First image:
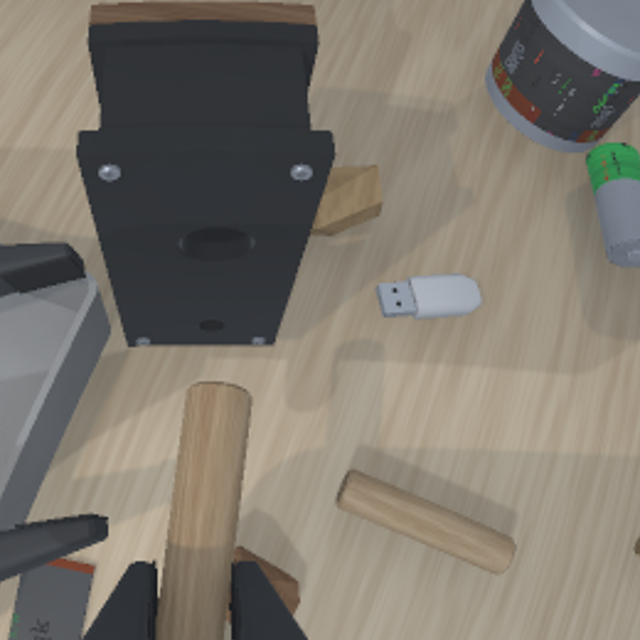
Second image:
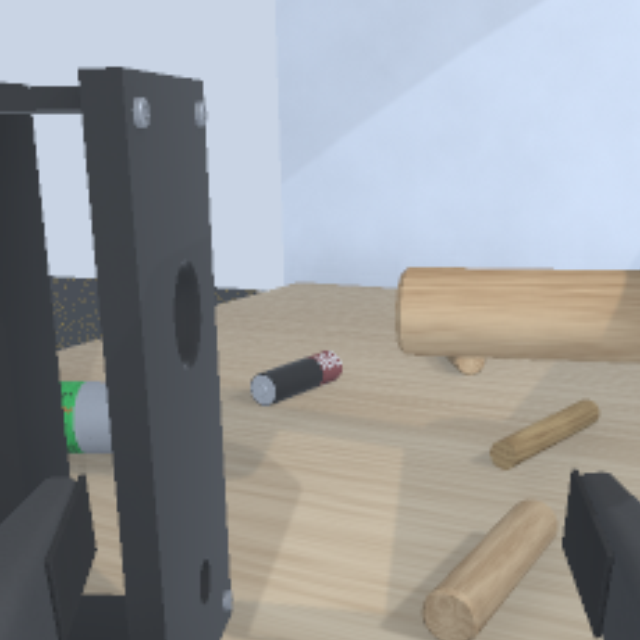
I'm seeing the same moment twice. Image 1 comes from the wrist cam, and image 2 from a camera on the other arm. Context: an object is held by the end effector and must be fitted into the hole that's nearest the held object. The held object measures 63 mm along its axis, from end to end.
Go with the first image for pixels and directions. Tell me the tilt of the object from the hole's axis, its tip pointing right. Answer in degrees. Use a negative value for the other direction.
8
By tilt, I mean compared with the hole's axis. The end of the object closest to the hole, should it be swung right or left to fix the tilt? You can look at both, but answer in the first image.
It should be swung left.
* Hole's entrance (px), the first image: [216, 246]
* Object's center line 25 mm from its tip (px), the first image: [205, 506]
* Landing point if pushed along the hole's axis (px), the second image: [188, 311]
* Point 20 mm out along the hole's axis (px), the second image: [309, 314]
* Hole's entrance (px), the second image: [188, 314]
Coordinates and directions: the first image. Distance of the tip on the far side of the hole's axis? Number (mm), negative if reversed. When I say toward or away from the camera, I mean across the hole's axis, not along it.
-0.6
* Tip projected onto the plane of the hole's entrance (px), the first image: [216, 245]
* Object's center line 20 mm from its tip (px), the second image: [528, 314]
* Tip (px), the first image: [220, 390]
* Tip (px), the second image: [401, 311]
